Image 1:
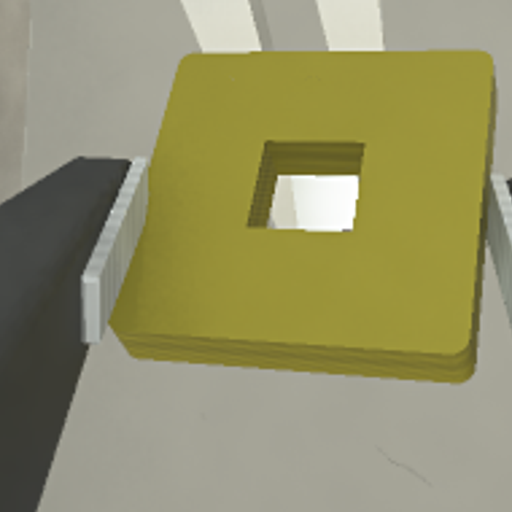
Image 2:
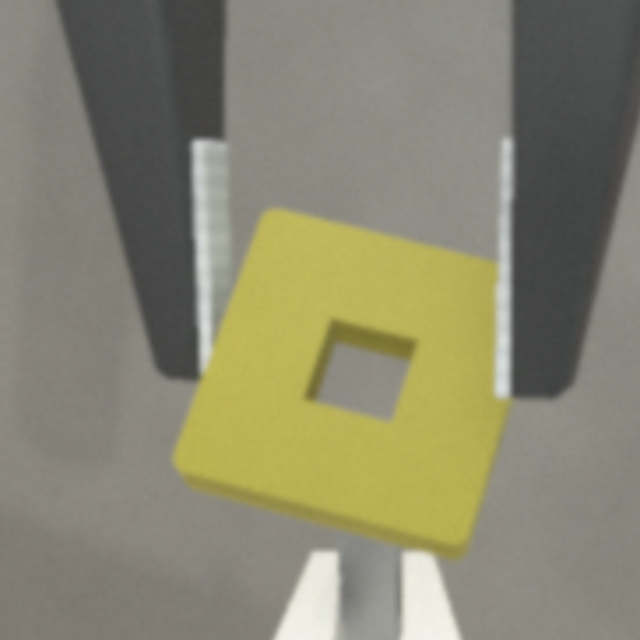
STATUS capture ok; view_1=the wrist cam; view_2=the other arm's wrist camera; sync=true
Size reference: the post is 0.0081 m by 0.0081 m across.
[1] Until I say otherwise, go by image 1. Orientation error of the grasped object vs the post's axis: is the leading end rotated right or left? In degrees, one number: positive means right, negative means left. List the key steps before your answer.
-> Leading end at (318, 218)
10 mm back along its center line: (300, 166)
If it were straight, that would be at (308, 219)
The difference has a component of 9.7 px left
At about 9.62 px/mm, that's 9.7 / 9.62 = 1.0 mm
Its back end leans asin(1.0 / 10) = 6° that way, so its leading end points right
Final answer: +6
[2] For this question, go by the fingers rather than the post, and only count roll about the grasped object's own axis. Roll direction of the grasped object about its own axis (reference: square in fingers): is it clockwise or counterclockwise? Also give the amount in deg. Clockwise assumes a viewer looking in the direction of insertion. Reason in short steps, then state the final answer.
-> Across its leading end, its midline runs from (162, 212) to (487, 224)
Square in the fingers, that would run from (159, 228) to (488, 207)
So it's rolled about 7° clockwise
Final answer: 7° clockwise
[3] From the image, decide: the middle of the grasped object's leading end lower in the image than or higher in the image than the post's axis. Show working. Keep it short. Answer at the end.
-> Leading end at (318, 218), post at (326, 198)
Gap along the axis ≈ 15.1 mm
Pushed straight on, it lands at (330, 216)
Its miss has a component of 17.7 px toward the bottom of the picture
Scale that way ≈ 8.12 px/mm
Offset = 17.7 / 8.12 = 2.2 mm
Final answer: Lower
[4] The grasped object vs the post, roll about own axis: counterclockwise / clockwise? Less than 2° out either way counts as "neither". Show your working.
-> Across its leading end, its midline runs from (162, 212) to (487, 224)
Matched to the post, that would run from (158, 241) to (486, 193)
So it's rolled about 12° clockwise
Final answer: Clockwise
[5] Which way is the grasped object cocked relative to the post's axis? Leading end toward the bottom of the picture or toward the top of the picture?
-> Down
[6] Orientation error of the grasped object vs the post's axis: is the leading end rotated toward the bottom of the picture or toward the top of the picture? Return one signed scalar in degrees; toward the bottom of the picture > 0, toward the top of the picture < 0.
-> +33
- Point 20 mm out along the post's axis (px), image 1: (309, 198)
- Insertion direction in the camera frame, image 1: [0.16, 0.08, 0.98]
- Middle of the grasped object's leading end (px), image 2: (365, 392)
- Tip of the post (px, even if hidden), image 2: (368, 498)
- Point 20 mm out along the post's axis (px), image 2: (362, 367)
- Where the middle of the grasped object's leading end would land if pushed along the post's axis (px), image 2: (369, 488)
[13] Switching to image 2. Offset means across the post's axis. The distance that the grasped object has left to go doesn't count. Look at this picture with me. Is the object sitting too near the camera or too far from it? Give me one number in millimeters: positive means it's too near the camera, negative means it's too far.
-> -2.2 mm
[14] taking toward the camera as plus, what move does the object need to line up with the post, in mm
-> +2.2 mm
